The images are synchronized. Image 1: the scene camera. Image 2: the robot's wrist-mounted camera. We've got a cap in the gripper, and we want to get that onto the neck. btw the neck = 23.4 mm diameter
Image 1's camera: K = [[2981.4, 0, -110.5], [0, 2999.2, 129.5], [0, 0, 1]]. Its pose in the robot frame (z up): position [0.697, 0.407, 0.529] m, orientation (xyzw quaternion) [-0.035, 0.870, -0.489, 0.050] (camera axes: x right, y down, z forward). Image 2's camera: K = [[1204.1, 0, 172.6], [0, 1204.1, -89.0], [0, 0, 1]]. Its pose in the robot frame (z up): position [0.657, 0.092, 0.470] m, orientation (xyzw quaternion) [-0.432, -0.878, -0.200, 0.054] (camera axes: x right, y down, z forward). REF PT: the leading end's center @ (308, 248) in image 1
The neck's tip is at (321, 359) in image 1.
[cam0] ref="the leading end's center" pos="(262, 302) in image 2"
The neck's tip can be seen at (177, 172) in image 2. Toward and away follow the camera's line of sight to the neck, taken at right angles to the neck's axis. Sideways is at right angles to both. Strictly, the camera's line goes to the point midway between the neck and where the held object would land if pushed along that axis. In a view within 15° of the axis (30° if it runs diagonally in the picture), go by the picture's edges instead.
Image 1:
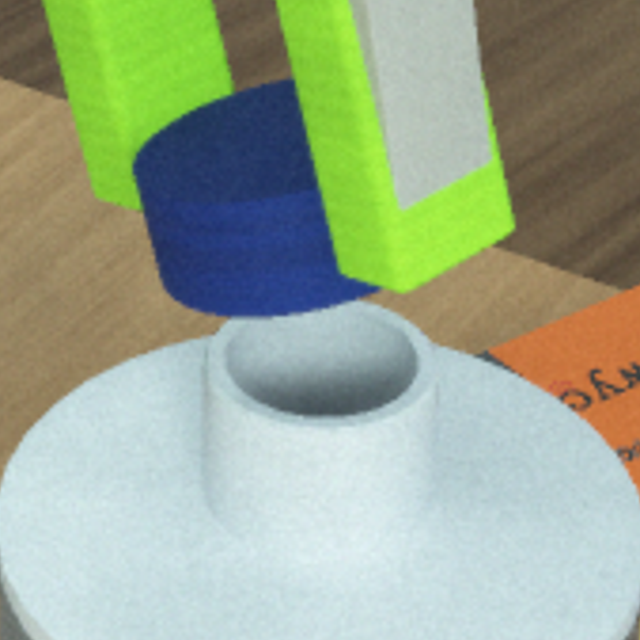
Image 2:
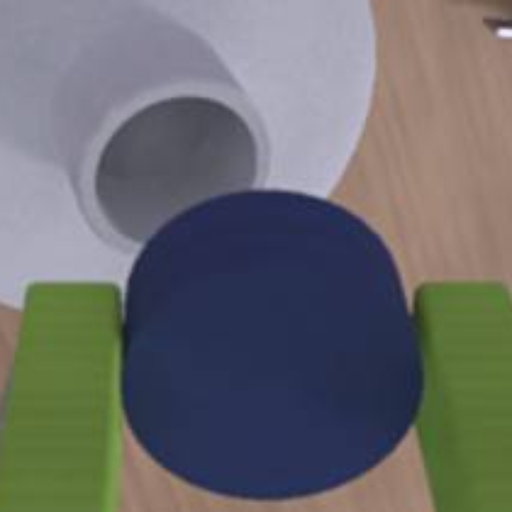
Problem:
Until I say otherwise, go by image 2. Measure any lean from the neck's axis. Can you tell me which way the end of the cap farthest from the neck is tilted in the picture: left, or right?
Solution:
Left
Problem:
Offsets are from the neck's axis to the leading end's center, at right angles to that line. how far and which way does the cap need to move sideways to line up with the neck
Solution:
1.3 mm left
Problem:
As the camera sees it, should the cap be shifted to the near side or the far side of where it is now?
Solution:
the near side
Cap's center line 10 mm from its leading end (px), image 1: (285, 152)
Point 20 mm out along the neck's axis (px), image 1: (325, 188)
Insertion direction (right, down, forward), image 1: [0.05, 0.85, 0.52]
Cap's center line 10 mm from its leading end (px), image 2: (270, 375)
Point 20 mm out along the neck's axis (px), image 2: (233, 275)
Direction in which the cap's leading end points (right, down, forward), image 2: [0.00, -0.39, 0.92]
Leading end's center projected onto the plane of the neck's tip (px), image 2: (211, 210)
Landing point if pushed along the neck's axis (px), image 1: (304, 399)
